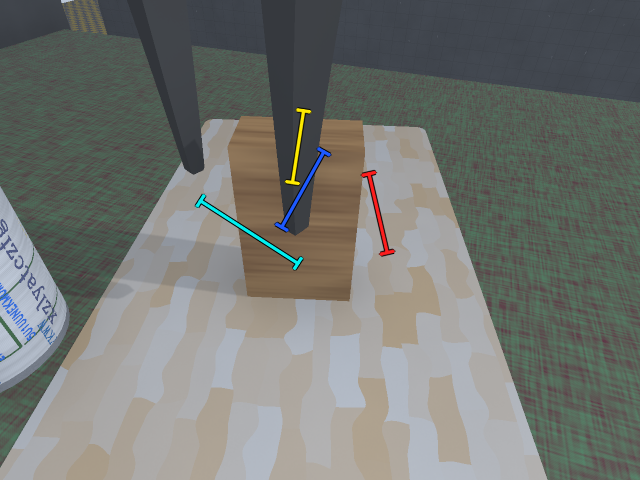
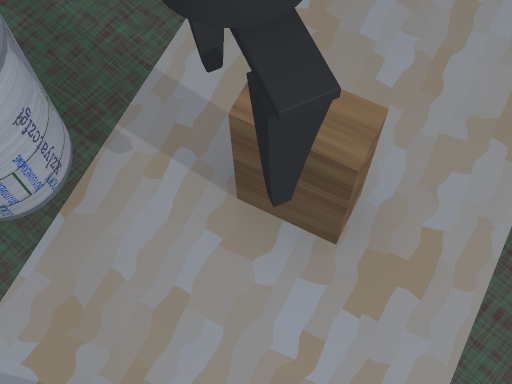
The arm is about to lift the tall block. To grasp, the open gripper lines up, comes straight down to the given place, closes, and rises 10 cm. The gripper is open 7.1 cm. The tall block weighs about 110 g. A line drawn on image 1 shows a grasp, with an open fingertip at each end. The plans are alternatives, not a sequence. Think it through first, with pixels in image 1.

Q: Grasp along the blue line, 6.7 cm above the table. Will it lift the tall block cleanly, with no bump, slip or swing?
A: Open fingertips: (281, 227) and (323, 151)
Way in: clear.
The fingers overlap it by 2.8 cm from their tips.
Width at the pads: 3.4 cm
Once gripped, the pads press on it about 10° from head-on.
Weight: about 110 g
Center of mass: (299, 216), 0.4 cm horizontally from the middle of where it's gripped
The pads can hold that.
Answer: Yes.

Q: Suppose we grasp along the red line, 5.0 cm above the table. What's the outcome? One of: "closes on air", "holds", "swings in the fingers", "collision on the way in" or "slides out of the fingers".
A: Open fingertips: (368, 173) and (387, 252)
Way in: clear.
Between the pads: nothing. They close 0.7 cm to the side of it.
Answer: closes on air

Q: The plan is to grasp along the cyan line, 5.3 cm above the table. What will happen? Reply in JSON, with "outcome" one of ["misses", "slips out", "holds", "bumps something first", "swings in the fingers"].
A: Open fingertips: (200, 200) and (297, 263)
Way in: clear.
The fingers overlap it by 4.3 cm from their tips.
They meet a corner or a slope.
That's too steep for friction to hold.
Answer: {"outcome": "slips out"}
